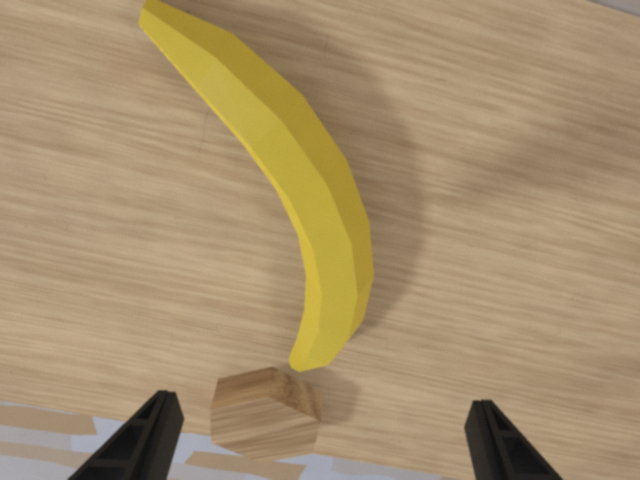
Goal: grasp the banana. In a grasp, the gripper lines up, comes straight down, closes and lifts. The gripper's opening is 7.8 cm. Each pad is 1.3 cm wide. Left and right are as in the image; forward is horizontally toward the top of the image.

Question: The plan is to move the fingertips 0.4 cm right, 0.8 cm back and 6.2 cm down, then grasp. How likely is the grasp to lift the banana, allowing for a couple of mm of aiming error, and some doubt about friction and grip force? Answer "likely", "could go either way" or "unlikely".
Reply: could go either way

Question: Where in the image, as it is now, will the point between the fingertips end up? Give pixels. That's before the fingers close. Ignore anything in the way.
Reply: (338, 278)

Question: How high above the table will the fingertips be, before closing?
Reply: 1.2 cm

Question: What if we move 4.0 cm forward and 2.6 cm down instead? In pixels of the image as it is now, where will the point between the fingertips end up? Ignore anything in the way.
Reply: (326, 234)

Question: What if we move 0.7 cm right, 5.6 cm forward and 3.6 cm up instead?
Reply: (369, 409)

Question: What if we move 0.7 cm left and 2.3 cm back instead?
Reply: (299, 451)

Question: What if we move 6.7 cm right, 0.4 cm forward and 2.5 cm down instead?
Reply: (543, 334)

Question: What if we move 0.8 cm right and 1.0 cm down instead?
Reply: (352, 379)

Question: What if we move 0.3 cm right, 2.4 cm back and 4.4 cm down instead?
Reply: (335, 341)
